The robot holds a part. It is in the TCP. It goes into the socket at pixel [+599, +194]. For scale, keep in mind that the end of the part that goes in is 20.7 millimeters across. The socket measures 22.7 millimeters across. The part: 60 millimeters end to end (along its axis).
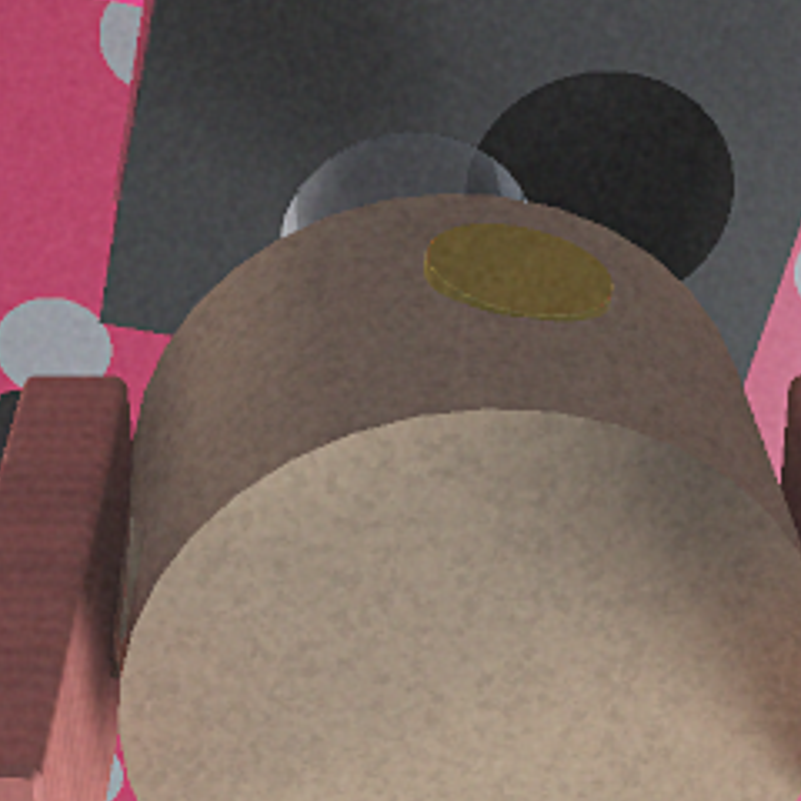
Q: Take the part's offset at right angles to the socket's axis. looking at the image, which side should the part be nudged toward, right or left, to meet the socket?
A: right

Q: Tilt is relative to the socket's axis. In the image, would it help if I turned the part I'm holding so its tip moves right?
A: Yes

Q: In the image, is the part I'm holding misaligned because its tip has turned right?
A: No

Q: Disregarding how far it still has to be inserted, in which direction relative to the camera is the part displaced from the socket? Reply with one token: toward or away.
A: toward

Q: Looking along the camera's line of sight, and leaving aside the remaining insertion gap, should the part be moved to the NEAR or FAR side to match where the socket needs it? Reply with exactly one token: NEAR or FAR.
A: FAR

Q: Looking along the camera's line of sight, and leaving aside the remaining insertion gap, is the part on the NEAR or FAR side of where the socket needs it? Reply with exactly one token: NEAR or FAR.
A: NEAR
